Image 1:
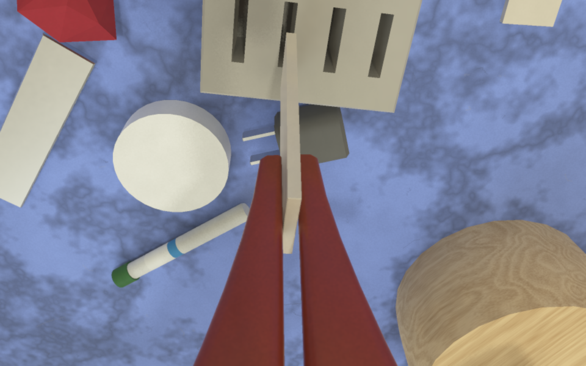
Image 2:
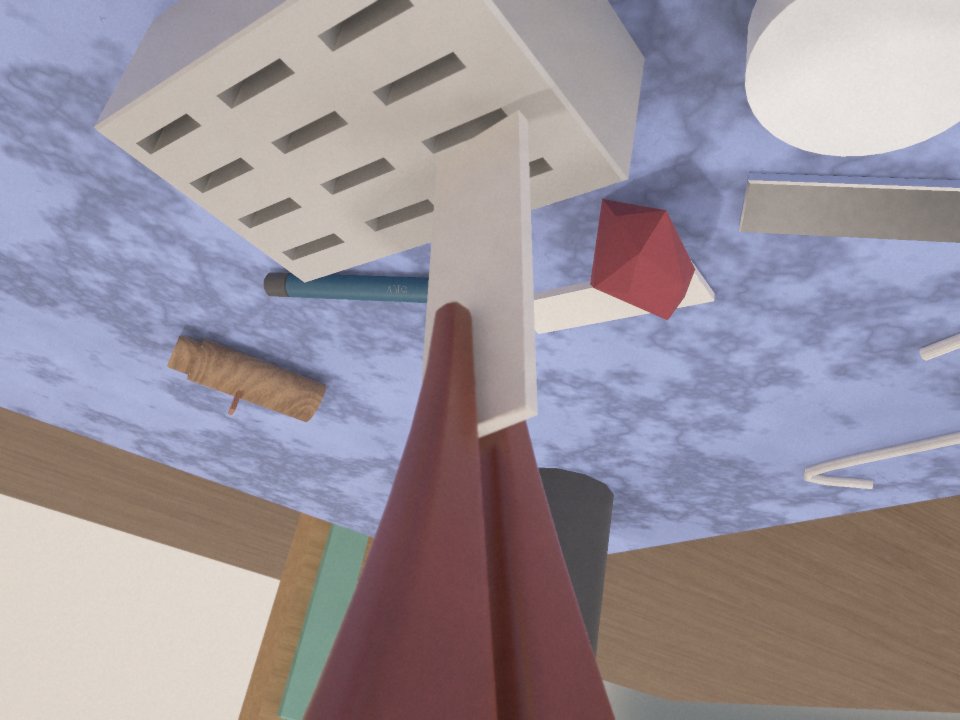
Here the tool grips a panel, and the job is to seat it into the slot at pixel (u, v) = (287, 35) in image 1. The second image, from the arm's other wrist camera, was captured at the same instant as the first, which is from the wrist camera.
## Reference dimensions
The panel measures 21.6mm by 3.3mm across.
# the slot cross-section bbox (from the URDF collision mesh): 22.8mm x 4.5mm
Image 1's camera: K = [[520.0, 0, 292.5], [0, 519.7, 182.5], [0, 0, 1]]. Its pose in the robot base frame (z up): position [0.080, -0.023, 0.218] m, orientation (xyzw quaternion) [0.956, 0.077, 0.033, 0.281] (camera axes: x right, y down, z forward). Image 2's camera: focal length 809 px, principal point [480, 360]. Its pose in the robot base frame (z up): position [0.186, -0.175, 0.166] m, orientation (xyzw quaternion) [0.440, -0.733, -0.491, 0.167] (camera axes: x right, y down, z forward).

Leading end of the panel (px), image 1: [288, 61]
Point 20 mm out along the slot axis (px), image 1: [288, 55]
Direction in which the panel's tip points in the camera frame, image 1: [-0.01, -0.72, 0.69]
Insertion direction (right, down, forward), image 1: [-0.02, -0.54, 0.84]
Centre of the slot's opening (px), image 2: [465, 131]
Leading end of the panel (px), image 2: [481, 140]
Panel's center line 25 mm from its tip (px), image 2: [479, 222]
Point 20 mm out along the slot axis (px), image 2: [446, 202]
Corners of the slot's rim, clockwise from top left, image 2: [420, 141], [500, 107], [512, 121], [433, 154]
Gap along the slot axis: 6 mm
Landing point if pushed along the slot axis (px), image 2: [486, 119]
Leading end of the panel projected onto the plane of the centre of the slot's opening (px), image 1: [287, 55]
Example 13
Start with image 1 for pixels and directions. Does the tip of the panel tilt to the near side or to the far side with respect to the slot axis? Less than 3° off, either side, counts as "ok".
Near side
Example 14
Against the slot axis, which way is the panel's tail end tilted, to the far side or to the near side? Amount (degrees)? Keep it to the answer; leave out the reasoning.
13° to the far side
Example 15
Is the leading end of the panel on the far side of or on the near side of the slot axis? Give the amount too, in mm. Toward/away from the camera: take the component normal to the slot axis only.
7 mm to the far side
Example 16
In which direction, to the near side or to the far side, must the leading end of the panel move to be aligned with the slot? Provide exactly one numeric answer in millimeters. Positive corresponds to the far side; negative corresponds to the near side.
-7
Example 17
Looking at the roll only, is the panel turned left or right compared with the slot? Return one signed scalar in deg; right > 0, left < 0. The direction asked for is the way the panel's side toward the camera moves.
-1
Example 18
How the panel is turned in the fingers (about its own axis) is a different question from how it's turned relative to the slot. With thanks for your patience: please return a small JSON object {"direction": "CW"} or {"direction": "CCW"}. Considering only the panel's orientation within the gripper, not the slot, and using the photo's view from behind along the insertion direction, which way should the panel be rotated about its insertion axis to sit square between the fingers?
{"direction": "CCW"}
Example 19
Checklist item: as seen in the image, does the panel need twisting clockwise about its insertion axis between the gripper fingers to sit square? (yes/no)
No
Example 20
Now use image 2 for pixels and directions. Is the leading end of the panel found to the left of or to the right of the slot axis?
Right
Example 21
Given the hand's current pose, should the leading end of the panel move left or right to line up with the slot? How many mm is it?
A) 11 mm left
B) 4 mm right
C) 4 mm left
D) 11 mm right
C
